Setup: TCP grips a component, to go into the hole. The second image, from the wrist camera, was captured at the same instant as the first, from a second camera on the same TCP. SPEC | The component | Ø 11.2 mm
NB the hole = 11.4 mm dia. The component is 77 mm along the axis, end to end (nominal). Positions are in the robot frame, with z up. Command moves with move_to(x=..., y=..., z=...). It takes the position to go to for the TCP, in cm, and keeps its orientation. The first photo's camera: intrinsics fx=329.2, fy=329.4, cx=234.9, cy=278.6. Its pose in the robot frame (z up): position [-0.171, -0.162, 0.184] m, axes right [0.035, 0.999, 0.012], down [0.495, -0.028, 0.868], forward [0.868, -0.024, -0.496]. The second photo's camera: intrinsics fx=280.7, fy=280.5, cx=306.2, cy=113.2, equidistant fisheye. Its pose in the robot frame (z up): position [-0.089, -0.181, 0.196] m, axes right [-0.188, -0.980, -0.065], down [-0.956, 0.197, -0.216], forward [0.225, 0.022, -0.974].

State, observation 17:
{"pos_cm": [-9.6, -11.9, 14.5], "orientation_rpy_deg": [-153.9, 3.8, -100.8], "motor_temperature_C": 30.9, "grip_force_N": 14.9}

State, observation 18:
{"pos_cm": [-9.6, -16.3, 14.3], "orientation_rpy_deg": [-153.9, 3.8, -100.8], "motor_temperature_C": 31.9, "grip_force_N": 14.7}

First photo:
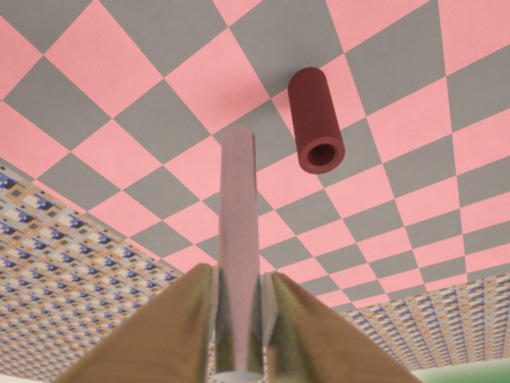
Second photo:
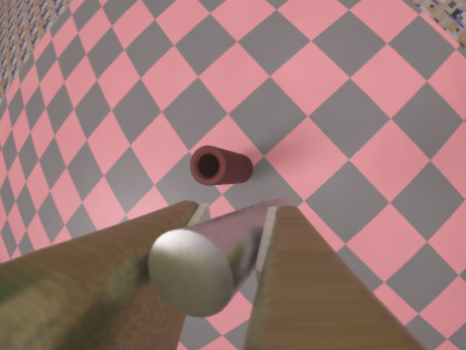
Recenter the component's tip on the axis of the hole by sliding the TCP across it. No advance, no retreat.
move_to(x=-7.2, y=-12.8, z=14.3)
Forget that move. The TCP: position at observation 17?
[-9.6, -11.9, 14.5]
